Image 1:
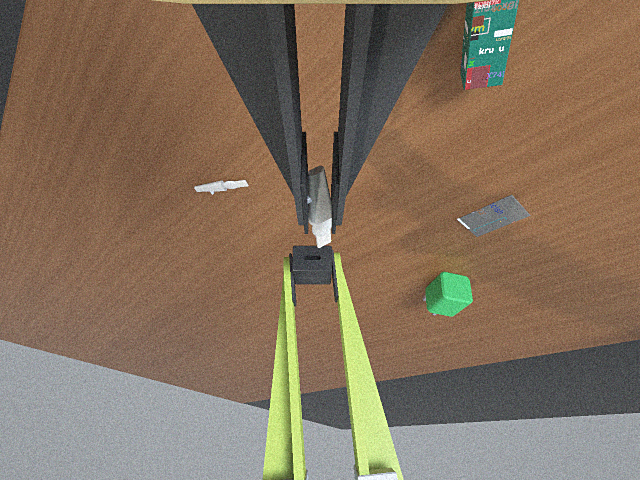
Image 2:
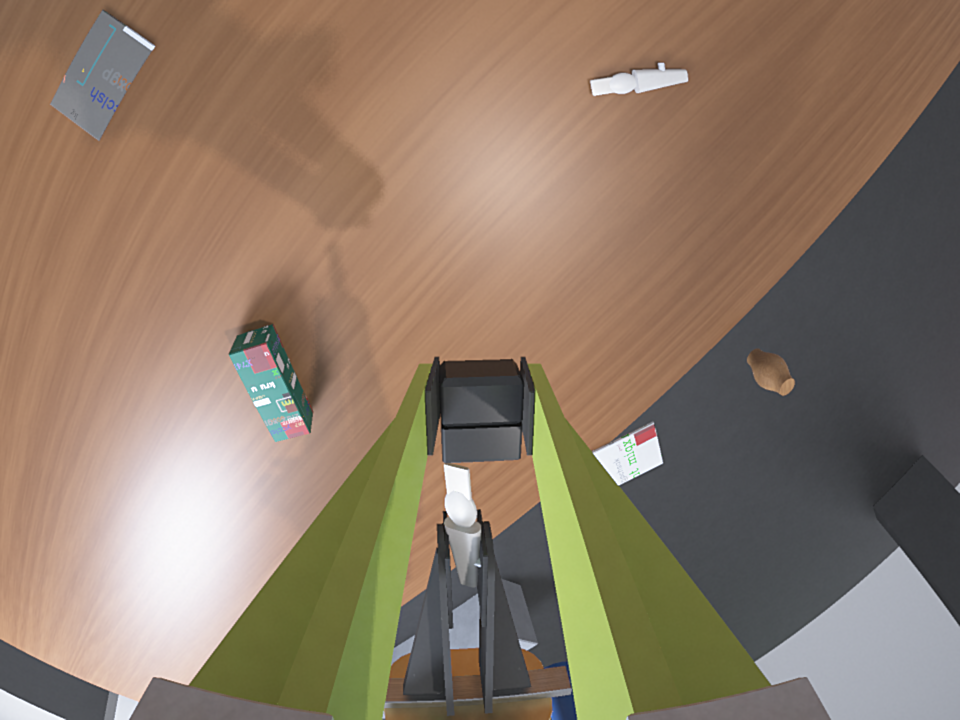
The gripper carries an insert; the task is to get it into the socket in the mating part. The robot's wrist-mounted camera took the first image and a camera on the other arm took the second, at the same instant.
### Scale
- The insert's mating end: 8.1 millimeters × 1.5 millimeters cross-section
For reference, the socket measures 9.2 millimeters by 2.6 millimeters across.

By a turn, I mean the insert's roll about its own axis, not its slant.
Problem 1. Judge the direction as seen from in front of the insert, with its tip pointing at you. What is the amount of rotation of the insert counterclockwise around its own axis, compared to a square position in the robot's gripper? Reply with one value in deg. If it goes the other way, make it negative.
-28.9
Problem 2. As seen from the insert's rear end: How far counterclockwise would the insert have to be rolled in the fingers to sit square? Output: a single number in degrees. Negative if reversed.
-28.9
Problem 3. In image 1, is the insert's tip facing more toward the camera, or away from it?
away
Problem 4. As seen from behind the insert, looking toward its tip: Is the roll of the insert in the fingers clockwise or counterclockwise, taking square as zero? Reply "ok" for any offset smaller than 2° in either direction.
counterclockwise
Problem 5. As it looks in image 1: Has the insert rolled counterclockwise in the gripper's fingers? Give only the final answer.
yes
